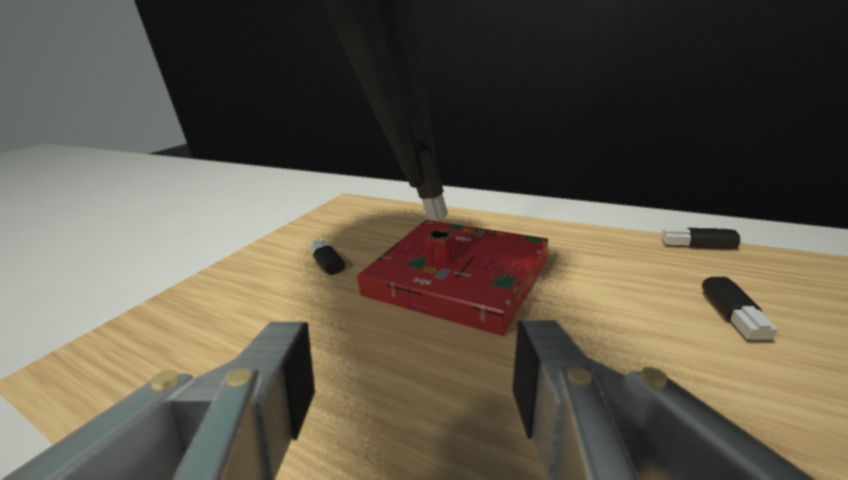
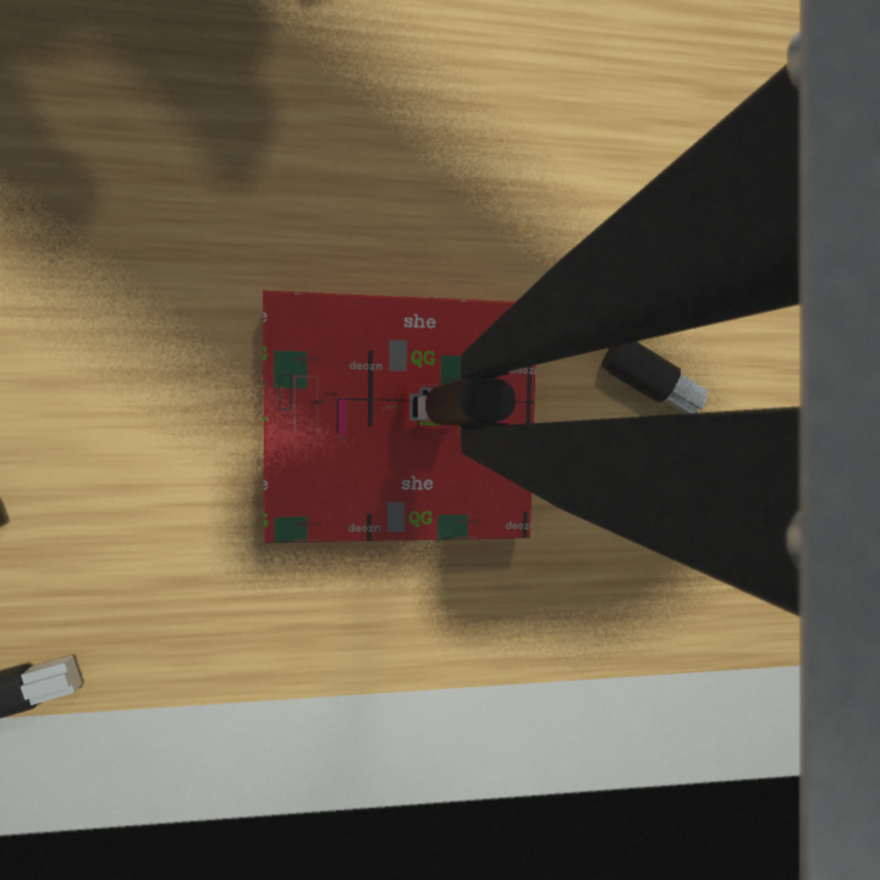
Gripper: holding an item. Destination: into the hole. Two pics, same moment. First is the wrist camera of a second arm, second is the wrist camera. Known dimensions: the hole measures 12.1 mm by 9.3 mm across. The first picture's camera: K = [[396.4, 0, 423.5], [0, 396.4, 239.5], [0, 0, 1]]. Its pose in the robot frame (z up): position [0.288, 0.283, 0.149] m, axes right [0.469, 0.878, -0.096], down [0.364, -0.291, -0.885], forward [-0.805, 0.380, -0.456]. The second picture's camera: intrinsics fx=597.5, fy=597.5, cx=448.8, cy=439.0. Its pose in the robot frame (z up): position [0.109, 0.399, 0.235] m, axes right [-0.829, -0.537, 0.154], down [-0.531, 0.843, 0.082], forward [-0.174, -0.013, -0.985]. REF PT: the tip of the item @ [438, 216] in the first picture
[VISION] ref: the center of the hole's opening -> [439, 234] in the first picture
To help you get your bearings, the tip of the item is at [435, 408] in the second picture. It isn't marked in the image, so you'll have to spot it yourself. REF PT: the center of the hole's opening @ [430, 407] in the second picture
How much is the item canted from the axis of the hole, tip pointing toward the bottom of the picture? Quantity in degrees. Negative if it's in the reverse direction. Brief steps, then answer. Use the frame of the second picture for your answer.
Tip at [435, 408]
30 mm back along its center line: [469, 402]
If it were straight, that would be at [450, 411]
The difference has a component of 8.8 px toward the top of the picture
At about 3.75 px/mm, that's 8.8 / 3.75 = 2.3 mm
Its rear end leans asin(2.3 / 30) = 4° that way, so its tip points toward the bottom of the picture
So: 4

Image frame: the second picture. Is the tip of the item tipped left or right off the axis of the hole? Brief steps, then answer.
Tip at [435, 408]
30 mm back along its center line: [469, 402]
If it were straight, that would be at [450, 411]
The difference has a component of 19.3 px right
At about 3.69 px/mm, that's 19.3 / 3.69 = 5.2 mm
Its rear end leans asin(5.2 / 30) = 10° that way, so its tip points left
So: Left
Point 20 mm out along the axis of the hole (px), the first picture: [437, 205]
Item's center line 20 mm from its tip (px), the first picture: [429, 187]
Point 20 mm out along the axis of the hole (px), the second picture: [438, 409]
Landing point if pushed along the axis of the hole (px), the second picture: [430, 407]
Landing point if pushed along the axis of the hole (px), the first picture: [439, 234]
